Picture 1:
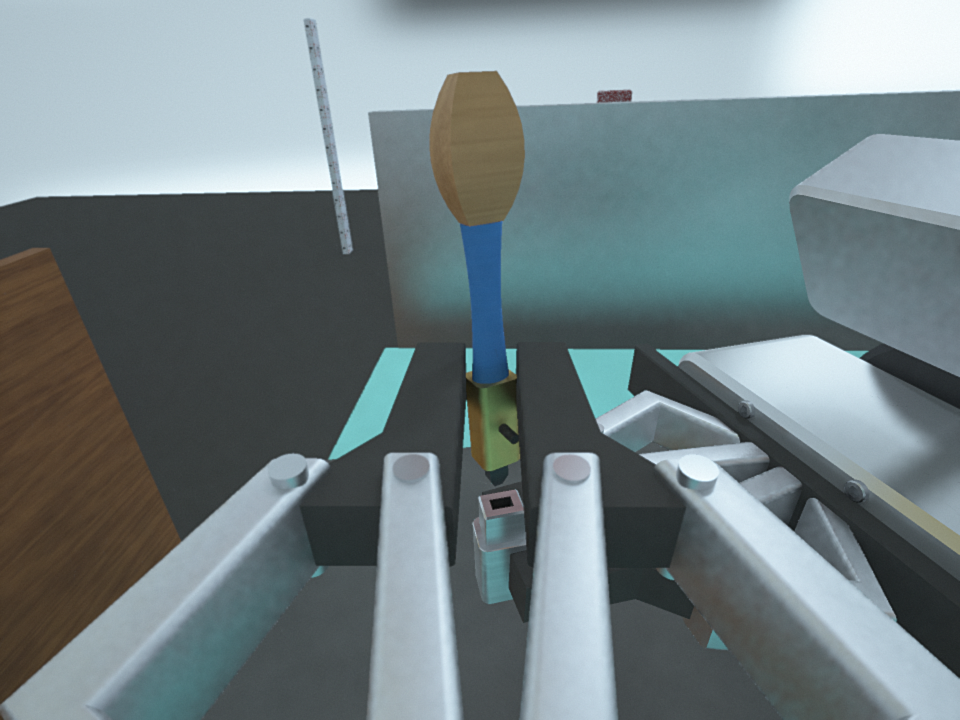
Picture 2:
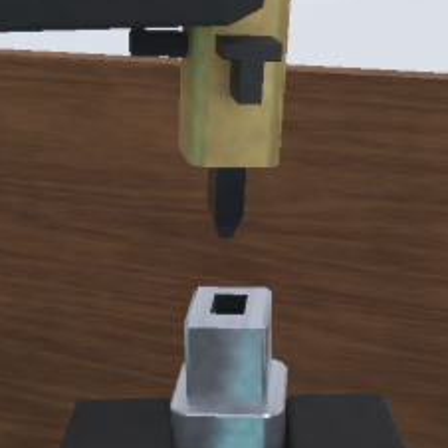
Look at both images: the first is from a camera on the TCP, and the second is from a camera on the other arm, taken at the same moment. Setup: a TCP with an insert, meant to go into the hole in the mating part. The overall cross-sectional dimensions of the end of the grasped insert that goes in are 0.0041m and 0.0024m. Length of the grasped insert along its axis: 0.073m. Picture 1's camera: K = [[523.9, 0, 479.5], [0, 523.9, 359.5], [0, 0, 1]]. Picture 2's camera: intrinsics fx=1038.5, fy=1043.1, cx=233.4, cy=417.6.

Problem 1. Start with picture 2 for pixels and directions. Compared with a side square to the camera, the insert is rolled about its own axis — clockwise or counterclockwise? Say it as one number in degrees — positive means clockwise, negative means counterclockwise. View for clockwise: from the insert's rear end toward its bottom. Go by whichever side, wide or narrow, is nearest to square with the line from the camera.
-11

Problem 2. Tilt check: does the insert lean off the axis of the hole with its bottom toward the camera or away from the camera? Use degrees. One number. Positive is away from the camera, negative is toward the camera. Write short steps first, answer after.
Bottom at (223, 234)
10 mm back along its center line: (229, 115)
If it were straight, that would be at (221, 115)
The difference has a component of 0.3 px away from the camera
At about 2.72 px/mm, that's 0.3 / 2.72 = 0.1 mm
Its rear end leans asin(0.1 / 10) = 1° that way, so its bottom points toward the camera
So: -1

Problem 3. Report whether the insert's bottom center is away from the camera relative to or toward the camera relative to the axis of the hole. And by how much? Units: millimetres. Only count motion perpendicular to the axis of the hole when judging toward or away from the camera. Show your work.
Picture 2: bottom at (223, 234), hole at (229, 304)
Picture 1: bottom at (497, 483), hole at (501, 502)
Let g be the gap along the axis, d the offset away from picture 2's camera, and s the offset to the right in picture 2
s ≈ -0.4 mm
In picture 2 it looks 5.9 mm out along the axis: 0.93 g + 0.38 d = 5.9
In picture 1 it looks -0.8 mm across the axis (right is positive): -0.95 d - 0.32 s = -0.8
Solving: g = 5.9 mm, d = 1.0 mm
So: away, 1.0 mm

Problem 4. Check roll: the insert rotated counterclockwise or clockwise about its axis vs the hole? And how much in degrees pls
counterclockwise, 15 degrees

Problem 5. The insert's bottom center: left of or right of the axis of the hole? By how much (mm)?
left, 0.4 mm

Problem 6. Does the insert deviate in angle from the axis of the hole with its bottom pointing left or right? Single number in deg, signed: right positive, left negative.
-4

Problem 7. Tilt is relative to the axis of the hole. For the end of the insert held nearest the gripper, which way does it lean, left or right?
right

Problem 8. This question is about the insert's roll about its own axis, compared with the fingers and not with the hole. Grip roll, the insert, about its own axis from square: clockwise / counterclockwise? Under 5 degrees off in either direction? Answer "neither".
counterclockwise
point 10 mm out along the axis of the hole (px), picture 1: (500, 465)
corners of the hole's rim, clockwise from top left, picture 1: (489, 499), (510, 496), (514, 506), (492, 510)
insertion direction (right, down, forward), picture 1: [0.03, 0.87, 0.49]
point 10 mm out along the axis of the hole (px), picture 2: (227, 191)
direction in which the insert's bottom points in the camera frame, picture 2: [-0.05, 0.88, 0.47]
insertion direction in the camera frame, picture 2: [0.01, 0.88, 0.48]
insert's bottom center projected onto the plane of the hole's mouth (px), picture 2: (224, 299)
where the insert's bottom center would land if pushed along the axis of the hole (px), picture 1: (497, 505)
